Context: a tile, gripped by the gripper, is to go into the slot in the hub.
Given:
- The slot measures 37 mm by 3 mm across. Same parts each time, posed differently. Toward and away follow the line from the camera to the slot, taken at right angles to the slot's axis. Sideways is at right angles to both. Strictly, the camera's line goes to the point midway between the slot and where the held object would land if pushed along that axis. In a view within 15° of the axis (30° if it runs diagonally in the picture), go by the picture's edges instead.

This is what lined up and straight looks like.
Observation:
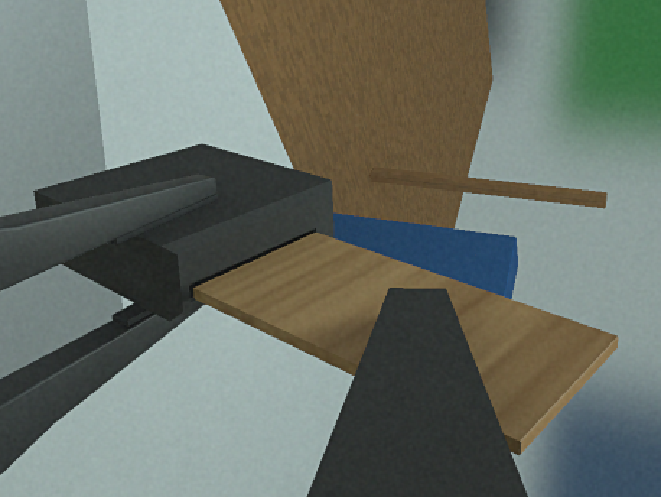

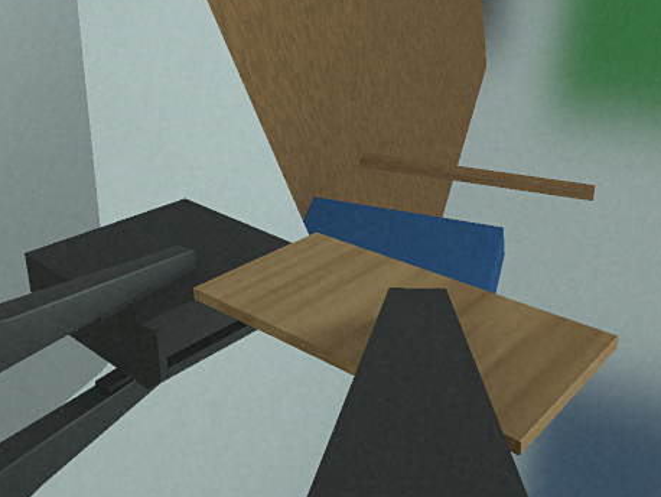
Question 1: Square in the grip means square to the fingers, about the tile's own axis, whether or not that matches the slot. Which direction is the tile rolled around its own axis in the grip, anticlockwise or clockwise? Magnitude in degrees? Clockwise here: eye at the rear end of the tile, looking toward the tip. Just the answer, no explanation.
0°

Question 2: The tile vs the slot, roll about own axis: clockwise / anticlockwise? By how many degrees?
0°

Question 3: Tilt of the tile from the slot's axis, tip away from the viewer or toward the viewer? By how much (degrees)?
Away, 2°

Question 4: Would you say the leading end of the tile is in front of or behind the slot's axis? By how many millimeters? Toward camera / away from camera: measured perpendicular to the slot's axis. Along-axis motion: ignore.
In front, 15.6 mm

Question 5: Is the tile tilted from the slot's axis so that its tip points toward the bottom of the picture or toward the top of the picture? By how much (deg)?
Down, 2°

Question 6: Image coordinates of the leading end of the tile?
[259, 262]

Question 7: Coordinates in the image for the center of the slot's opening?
[232, 330]

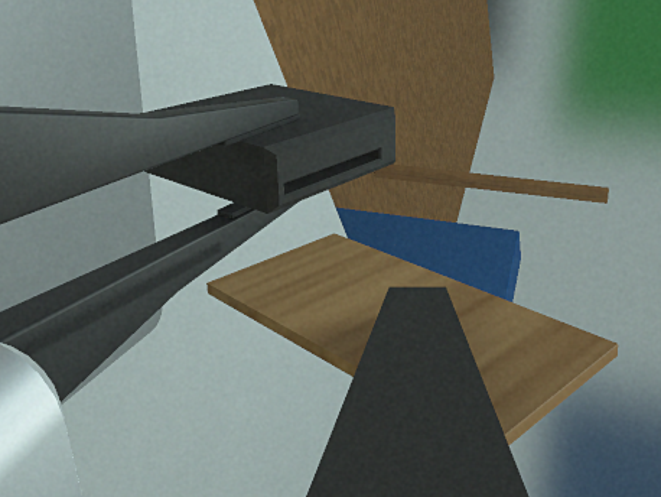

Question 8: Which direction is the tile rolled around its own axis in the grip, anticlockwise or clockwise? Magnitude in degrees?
0°

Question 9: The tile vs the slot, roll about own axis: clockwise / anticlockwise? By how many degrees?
0°

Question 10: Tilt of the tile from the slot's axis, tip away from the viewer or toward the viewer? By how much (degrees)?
Away, 6°

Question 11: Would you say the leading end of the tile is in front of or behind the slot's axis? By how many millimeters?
In front, 20.5 mm

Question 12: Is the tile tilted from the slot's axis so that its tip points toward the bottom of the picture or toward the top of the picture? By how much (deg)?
Up, 2°

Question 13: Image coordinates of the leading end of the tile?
[275, 261]

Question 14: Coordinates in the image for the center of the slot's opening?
[336, 170]

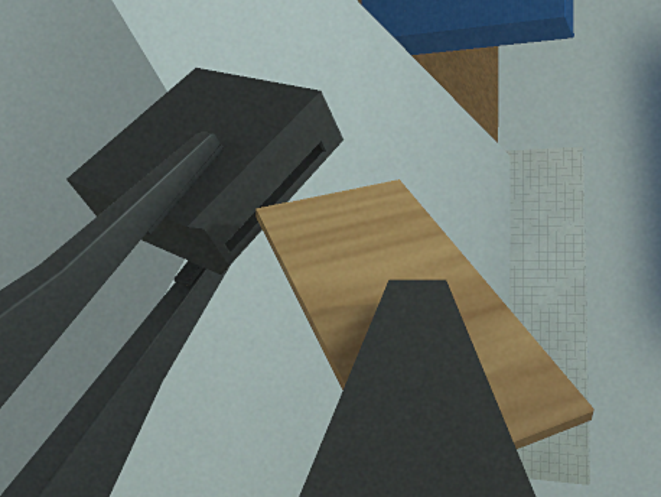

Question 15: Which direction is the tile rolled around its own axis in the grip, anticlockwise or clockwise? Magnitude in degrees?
Anticlockwise, 2°

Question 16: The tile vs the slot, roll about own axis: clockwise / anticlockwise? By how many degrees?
Clockwise, 23°

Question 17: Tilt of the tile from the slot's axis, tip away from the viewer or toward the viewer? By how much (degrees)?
Away, 18°

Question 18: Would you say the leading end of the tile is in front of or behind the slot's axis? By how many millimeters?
Behind, 1.8 mm

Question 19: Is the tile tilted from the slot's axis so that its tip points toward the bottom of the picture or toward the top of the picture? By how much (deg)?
Up, 23°

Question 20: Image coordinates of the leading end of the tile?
[330, 197]

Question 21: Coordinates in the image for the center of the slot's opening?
[278, 195]

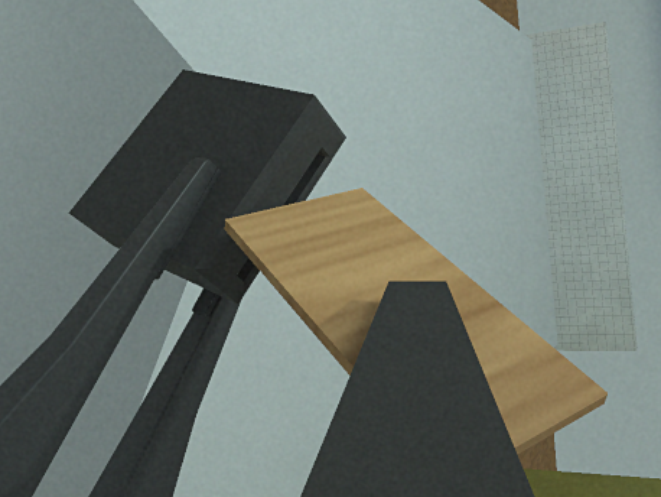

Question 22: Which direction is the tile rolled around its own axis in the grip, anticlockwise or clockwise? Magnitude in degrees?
Clockwise, 2°

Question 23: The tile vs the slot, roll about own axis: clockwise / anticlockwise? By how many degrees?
Clockwise, 39°

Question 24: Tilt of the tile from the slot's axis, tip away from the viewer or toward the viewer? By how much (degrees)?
Away, 6°

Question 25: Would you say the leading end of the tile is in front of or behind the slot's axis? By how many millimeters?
In front, 1.9 mm

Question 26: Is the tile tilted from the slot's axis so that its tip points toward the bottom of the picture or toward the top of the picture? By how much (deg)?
Up, 18°

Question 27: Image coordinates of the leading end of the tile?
[297, 206]

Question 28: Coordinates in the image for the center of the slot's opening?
[284, 214]
